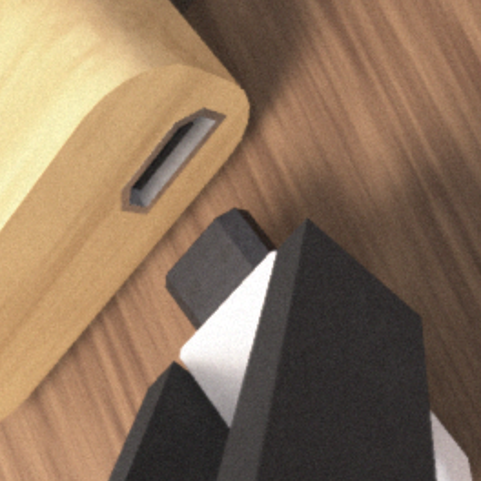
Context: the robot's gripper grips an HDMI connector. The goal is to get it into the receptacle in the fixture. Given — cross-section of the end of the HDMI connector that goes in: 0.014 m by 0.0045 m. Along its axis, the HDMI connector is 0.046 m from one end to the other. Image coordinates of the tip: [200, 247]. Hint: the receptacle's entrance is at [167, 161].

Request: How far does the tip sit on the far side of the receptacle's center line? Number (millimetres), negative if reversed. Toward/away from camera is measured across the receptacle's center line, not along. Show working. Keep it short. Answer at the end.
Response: Tip at [200, 247], receptacle at [167, 161]
Gap along the axis ≈ 11.1 mm
Pushed straight in, it lands at [150, 182]
Its miss has a component of 5.9 px farther from the camera
Scale that way ≈ 4.36 px/mm
Offset = 5.9 / 4.36 = 1.4 mm
Final answer: 1.4

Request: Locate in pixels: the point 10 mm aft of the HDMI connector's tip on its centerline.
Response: [246, 309]

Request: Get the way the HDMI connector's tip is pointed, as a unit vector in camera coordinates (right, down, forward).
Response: [-0.59, -0.78, 0.23]

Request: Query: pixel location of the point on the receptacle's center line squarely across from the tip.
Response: [218, 227]

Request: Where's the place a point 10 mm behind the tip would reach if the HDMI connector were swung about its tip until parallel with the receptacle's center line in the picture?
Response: [247, 308]
